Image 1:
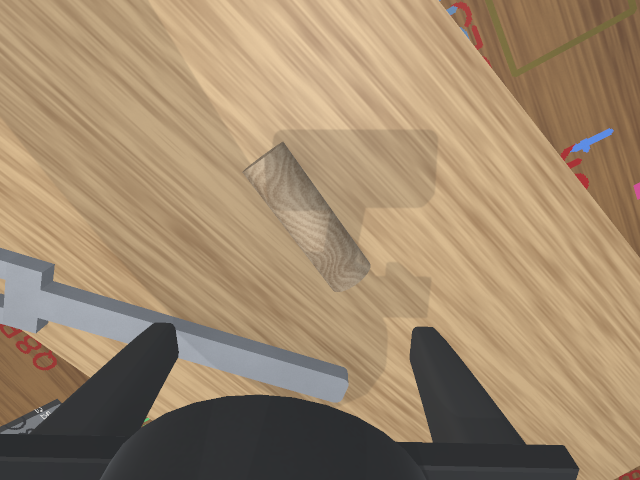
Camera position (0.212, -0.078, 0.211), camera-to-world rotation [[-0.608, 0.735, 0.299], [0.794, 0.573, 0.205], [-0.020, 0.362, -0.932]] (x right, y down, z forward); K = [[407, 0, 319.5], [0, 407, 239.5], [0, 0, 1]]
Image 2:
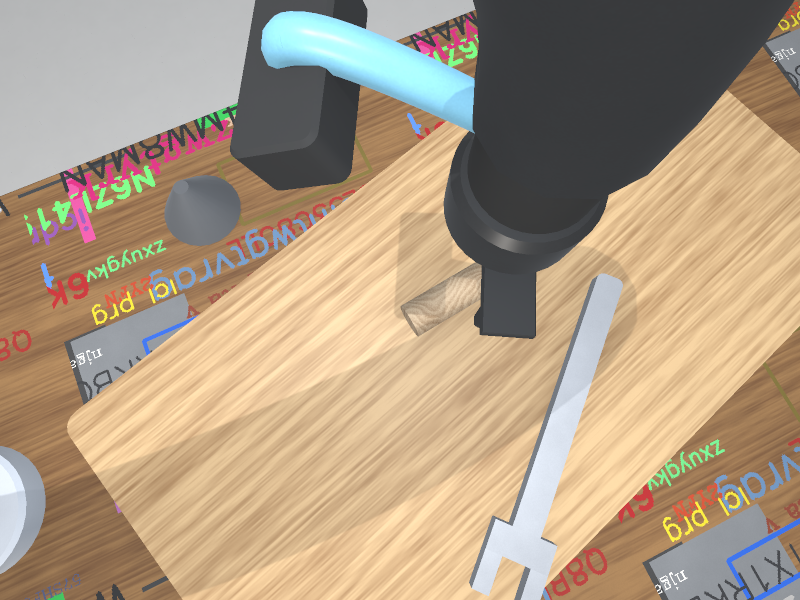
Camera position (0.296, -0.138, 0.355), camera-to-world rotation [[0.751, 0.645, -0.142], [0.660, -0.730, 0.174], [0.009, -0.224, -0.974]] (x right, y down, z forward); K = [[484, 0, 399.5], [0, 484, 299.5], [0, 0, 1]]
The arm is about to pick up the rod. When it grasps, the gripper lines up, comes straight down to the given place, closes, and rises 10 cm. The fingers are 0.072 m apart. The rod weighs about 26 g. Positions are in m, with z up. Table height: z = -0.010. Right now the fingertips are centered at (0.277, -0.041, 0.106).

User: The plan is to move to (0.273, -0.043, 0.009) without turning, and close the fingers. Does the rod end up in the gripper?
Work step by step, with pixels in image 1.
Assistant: Open fingertips: (241, 223) and (377, 224)
Their height above the table: 0.019 m
Way in: clear.
The fingers overlap it by 0.008 m from their tips.
They meet a corner or a slope.
That's too steep for friction to hold.
Answer: No

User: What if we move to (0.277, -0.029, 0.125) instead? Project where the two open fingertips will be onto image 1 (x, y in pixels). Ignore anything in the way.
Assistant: (192, 402) and (456, 407)

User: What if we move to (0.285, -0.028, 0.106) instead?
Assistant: (199, 377) and (424, 381)
